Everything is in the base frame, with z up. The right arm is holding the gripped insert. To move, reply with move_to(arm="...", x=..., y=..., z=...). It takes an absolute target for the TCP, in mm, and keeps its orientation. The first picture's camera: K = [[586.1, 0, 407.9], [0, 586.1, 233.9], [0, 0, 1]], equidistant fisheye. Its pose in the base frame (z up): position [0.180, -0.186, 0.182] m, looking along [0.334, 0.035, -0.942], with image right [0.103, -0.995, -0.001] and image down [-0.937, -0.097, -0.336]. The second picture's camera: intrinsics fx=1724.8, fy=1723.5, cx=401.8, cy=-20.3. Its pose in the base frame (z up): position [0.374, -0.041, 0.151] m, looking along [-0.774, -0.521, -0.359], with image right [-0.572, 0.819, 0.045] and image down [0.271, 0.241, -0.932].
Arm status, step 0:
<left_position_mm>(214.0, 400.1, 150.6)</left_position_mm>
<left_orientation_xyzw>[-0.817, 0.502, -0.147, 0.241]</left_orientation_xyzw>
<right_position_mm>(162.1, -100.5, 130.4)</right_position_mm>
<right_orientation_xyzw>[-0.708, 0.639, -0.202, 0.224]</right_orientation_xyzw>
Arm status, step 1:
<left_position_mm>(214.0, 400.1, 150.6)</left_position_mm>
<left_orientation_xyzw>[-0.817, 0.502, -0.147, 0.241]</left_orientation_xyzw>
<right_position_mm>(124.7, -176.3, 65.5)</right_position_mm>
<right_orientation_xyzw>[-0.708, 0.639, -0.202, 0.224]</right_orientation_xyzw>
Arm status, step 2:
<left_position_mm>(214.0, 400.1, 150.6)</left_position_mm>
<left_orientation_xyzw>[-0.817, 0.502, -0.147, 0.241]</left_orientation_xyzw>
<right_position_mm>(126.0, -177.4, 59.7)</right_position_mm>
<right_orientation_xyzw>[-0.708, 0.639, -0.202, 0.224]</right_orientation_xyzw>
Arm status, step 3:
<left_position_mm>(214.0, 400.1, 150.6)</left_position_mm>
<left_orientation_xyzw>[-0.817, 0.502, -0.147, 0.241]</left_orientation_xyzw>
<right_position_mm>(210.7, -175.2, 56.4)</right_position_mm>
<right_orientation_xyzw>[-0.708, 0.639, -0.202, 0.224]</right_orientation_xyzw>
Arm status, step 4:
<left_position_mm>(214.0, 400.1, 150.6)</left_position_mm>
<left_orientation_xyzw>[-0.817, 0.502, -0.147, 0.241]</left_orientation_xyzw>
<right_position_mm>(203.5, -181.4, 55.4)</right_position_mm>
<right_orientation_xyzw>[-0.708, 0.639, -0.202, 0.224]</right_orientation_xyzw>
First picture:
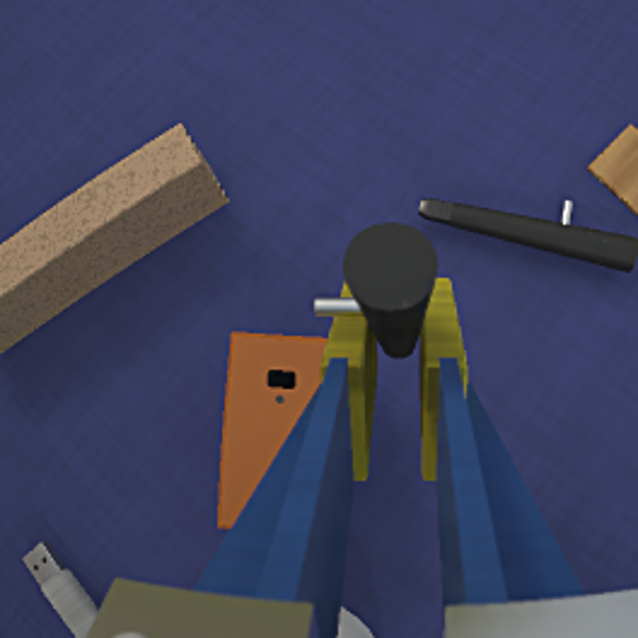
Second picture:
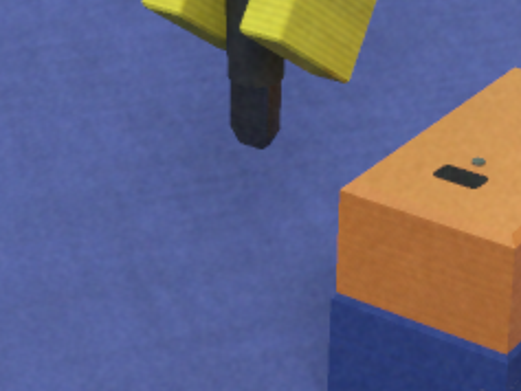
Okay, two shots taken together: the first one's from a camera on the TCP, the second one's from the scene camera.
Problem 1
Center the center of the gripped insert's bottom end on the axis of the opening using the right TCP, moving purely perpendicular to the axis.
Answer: move_to(arm="right", x=192.6, y=-153.2, z=55.4)
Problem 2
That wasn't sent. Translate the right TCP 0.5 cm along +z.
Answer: move_to(arm="right", x=203.5, y=-181.4, z=60.4)
